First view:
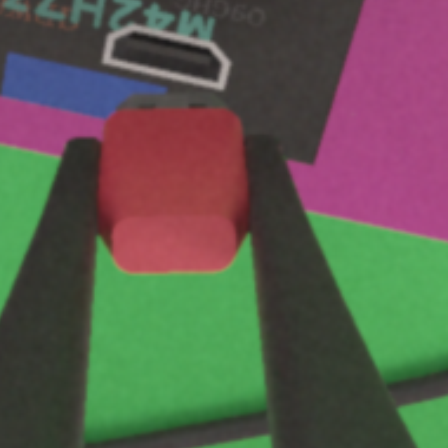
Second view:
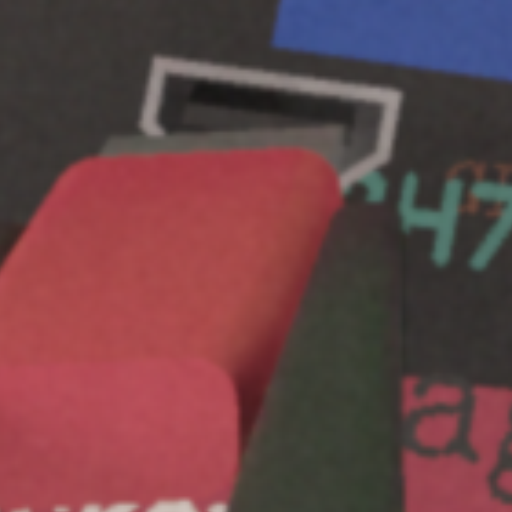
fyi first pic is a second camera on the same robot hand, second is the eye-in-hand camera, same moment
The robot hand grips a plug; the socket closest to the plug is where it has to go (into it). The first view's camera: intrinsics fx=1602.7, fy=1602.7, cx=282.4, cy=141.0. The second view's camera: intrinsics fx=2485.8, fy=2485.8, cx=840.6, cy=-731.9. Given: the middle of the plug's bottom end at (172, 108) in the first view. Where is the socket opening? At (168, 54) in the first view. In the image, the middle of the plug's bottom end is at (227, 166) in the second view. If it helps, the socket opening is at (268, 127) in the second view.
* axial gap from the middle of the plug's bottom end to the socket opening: 12 mm
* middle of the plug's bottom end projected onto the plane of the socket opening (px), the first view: (182, 56)
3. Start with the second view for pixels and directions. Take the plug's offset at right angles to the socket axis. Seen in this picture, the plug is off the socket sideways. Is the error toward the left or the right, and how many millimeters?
Toward the left, 2 mm
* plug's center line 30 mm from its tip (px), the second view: (119, 393)
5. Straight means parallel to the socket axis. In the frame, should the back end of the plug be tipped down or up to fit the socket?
up
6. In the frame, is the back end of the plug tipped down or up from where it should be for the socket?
down
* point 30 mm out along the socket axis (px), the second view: (243, 233)
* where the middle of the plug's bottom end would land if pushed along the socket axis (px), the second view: (239, 127)
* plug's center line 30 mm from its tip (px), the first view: (173, 225)
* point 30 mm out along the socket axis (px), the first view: (139, 191)
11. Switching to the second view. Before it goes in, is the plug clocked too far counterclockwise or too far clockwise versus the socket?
counterclockwise
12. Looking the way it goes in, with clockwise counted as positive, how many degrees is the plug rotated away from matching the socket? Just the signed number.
-12
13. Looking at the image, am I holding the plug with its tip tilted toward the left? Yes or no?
No
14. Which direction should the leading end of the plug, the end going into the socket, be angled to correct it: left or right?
left
